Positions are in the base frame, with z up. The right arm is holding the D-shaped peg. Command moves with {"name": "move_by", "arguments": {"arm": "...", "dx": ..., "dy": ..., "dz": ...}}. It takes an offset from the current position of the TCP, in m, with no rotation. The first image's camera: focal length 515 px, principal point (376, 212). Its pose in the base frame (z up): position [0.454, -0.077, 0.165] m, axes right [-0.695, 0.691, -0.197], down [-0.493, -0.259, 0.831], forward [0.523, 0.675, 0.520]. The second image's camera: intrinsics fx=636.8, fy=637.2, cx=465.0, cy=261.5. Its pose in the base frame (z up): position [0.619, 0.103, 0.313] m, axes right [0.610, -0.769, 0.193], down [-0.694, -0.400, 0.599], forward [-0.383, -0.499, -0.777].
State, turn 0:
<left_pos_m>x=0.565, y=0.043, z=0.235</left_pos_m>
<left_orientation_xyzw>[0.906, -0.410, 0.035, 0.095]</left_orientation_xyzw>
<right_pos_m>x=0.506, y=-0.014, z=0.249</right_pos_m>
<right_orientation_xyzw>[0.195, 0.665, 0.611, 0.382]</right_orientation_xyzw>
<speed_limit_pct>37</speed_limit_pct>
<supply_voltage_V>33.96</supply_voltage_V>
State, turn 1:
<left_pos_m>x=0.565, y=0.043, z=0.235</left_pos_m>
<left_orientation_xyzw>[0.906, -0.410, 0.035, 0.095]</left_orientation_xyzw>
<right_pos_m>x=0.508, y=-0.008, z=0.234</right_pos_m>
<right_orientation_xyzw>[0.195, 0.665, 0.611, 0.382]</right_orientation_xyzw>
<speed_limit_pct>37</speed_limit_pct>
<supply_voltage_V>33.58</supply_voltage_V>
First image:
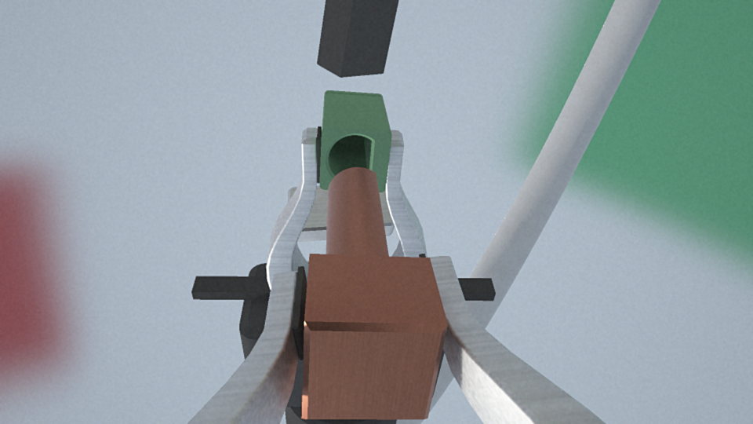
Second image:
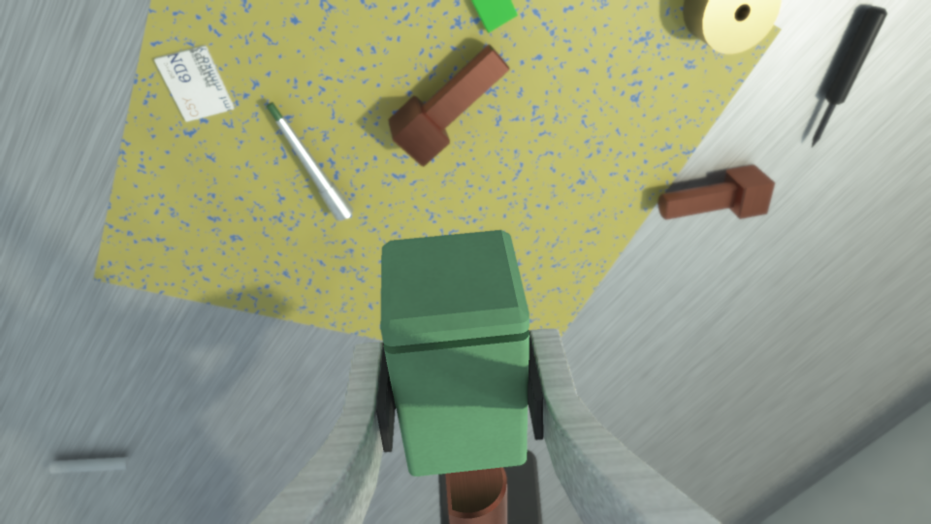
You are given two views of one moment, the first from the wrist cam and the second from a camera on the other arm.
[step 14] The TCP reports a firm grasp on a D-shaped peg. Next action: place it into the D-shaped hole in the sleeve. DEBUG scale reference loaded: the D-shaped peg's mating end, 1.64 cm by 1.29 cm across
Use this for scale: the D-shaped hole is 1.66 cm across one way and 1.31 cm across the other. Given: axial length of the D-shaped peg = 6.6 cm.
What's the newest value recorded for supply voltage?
33.58 V
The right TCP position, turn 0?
x=0.506, y=-0.014, z=0.249
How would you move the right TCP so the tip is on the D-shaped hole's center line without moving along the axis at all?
{"name": "move_by", "arguments": {"arm": "right", "dx": 0.000, "dy": 0.000, "dz": 0.000}}
